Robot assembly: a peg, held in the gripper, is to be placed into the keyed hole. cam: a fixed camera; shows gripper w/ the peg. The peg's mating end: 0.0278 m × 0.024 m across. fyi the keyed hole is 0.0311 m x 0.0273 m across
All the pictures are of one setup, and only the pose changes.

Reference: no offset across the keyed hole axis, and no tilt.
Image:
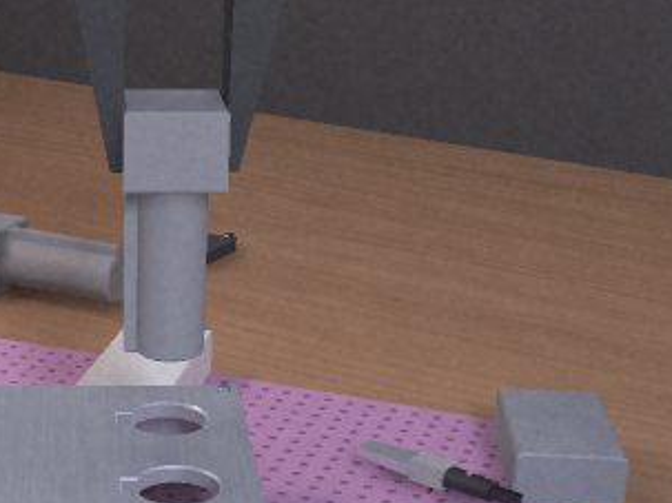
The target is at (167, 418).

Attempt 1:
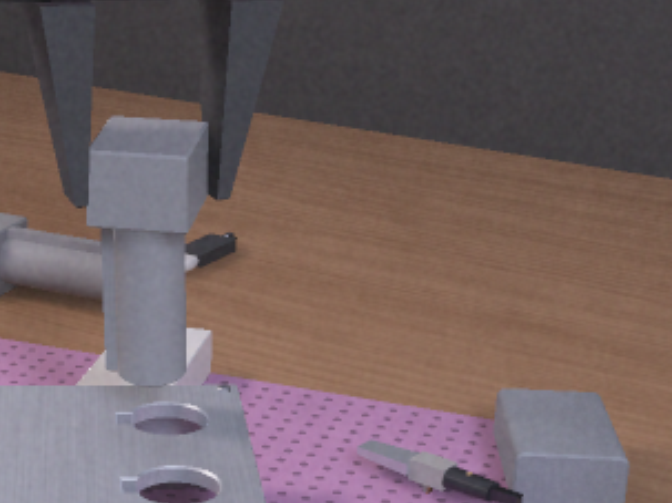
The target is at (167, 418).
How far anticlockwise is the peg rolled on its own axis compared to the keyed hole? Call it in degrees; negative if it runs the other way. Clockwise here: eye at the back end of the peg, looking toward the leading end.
-16

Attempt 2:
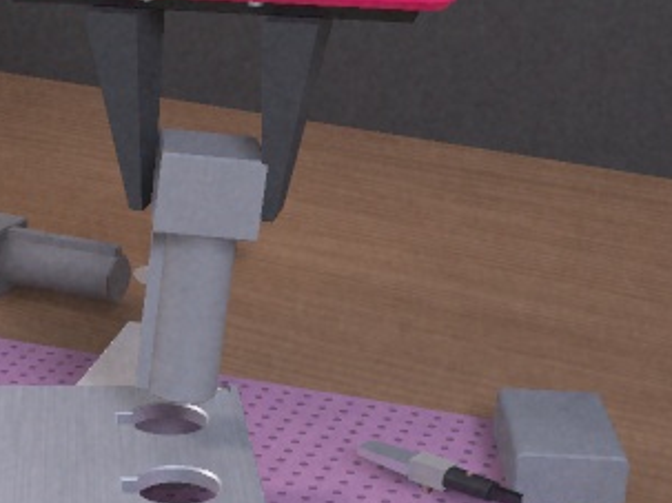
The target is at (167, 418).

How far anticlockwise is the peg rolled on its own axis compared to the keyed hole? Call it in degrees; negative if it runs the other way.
-1

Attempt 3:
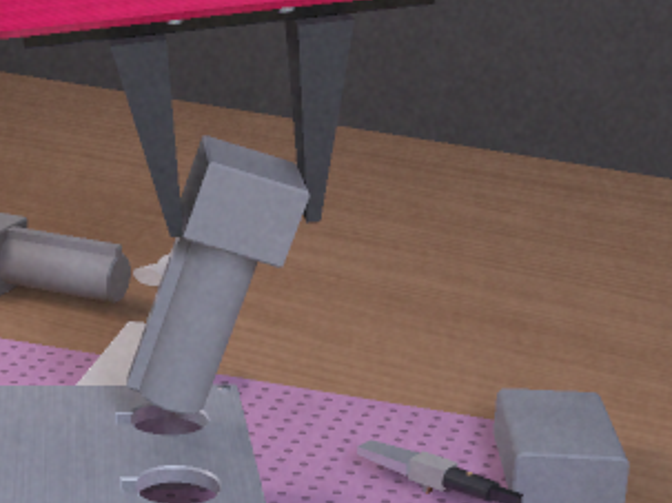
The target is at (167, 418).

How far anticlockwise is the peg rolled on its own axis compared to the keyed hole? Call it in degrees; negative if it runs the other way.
-1

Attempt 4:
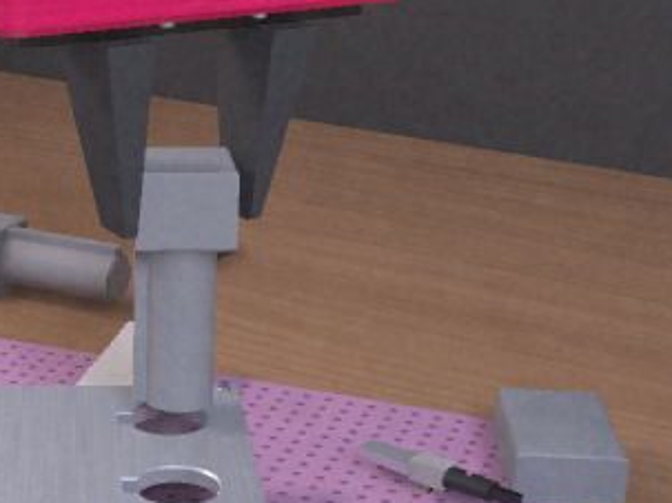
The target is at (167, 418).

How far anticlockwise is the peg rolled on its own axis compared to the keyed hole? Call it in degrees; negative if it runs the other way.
+1

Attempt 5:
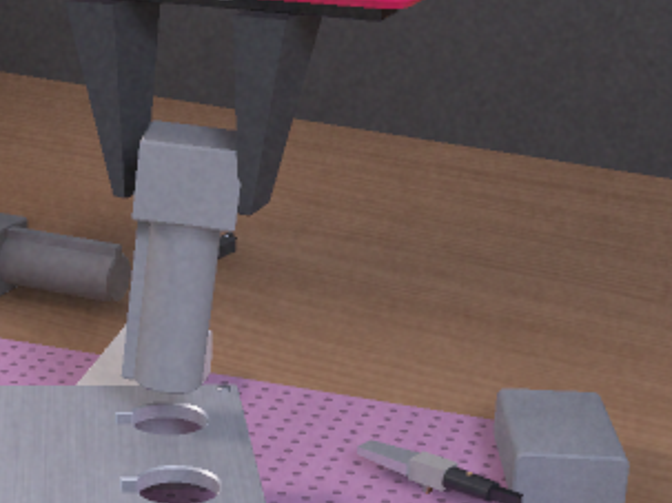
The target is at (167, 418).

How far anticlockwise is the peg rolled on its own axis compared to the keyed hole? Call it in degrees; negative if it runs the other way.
-8

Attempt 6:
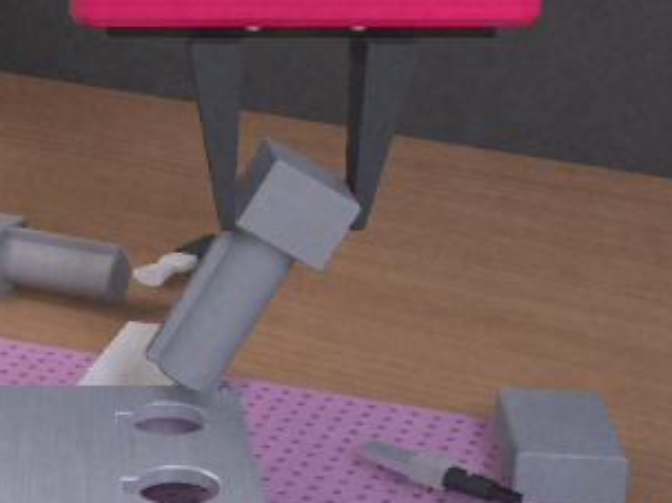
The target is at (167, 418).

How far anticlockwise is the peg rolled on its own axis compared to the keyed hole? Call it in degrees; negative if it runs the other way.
0

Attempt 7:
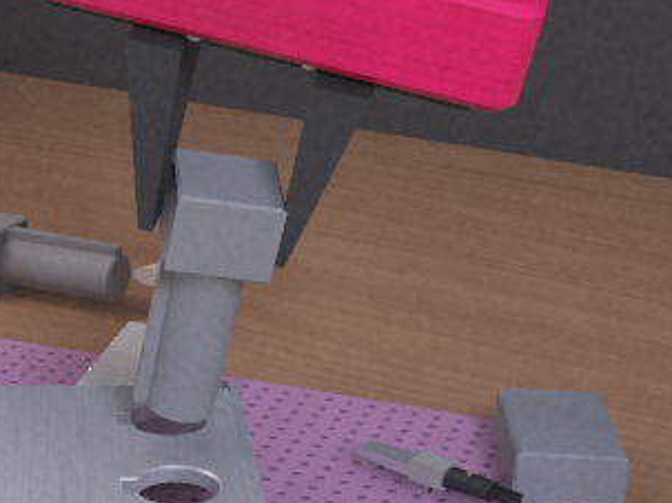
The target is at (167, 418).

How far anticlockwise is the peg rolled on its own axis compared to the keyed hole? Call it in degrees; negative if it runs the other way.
+1
